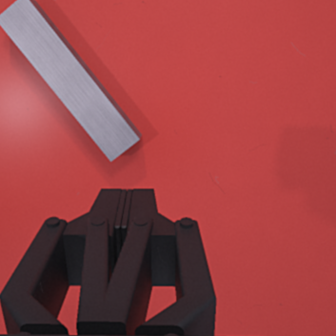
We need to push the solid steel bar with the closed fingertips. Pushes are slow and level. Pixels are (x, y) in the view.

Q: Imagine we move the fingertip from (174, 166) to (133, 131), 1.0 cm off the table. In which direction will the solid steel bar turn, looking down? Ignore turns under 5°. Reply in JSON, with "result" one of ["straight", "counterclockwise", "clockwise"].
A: {"result": "straight"}
